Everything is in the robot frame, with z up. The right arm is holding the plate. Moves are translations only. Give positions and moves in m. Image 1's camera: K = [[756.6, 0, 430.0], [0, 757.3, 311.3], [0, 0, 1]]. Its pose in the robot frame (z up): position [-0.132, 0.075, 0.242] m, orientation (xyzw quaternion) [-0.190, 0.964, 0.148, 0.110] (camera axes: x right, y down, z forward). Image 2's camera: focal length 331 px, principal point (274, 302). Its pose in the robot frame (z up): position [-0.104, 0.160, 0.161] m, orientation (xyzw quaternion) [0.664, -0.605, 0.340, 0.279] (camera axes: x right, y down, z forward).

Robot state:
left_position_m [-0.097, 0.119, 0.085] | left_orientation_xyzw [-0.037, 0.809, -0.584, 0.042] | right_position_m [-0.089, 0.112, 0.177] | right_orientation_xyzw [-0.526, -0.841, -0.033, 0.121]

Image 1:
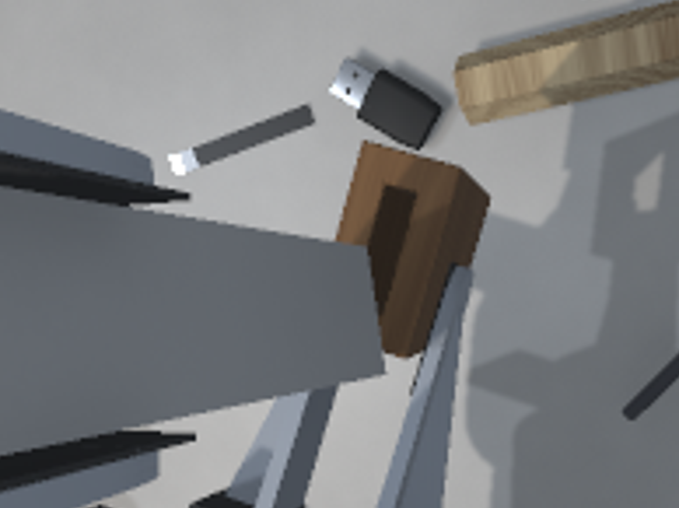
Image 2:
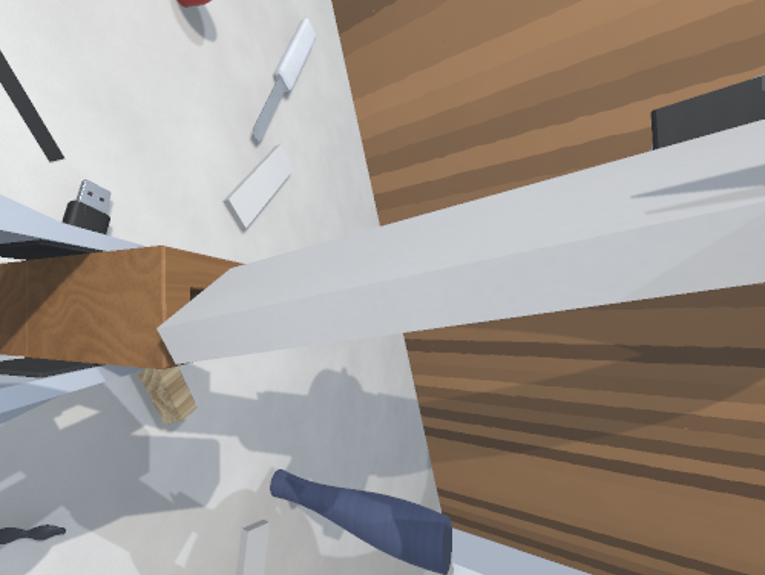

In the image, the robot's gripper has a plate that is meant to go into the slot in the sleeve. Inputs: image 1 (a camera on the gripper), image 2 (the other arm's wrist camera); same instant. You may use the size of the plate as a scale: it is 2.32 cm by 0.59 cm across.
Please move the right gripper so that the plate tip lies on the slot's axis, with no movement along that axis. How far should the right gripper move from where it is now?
[0.002, -0.012, -0.003]
